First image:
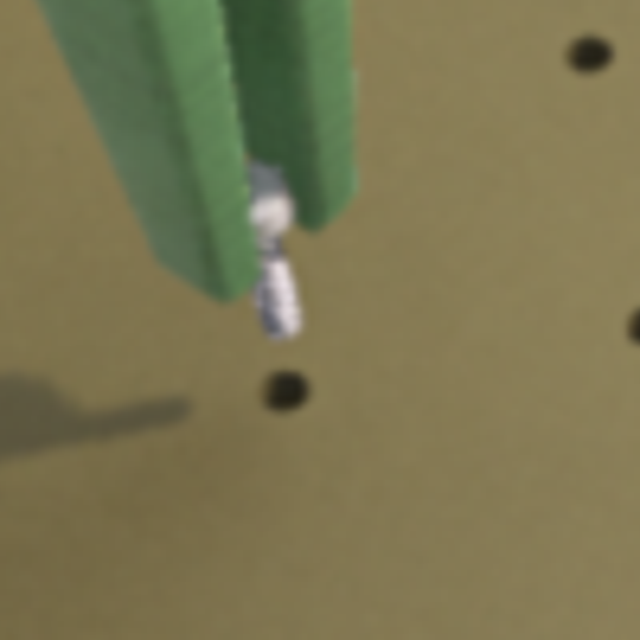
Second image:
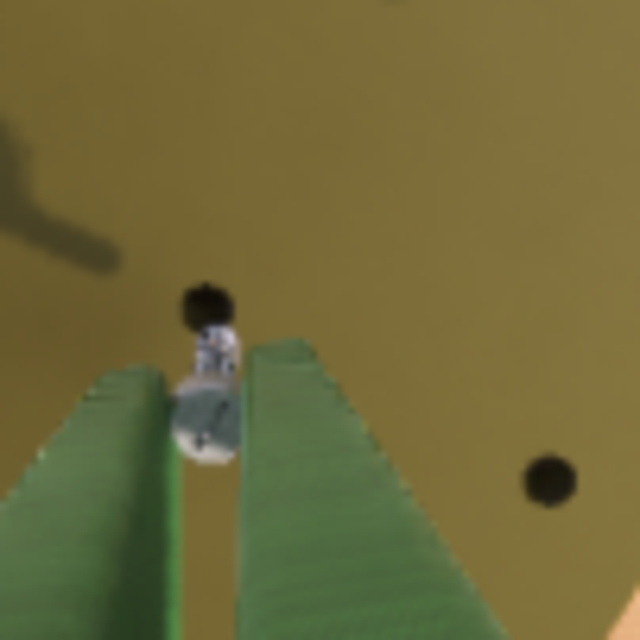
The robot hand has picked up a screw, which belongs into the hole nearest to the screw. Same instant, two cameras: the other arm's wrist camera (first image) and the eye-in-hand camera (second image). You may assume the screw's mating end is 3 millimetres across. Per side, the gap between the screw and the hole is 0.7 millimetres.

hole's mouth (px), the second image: [206, 310]
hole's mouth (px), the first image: [284, 391]
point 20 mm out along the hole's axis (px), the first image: [245, 234]
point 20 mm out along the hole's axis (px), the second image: [197, 398]
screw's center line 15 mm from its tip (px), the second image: [210, 415]
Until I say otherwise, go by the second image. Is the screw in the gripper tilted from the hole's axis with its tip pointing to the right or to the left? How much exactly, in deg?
0°
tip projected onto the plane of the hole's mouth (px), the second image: [220, 311]
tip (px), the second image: [217, 344]
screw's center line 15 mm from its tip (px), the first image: [251, 204]
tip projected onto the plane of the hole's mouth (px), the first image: [295, 385]
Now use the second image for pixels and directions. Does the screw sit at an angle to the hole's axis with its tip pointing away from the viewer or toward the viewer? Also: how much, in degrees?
0°
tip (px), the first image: [280, 324]
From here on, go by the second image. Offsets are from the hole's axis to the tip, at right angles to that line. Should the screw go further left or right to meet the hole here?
left
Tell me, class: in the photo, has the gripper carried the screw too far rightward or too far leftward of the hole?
It has carried it too far rightward.
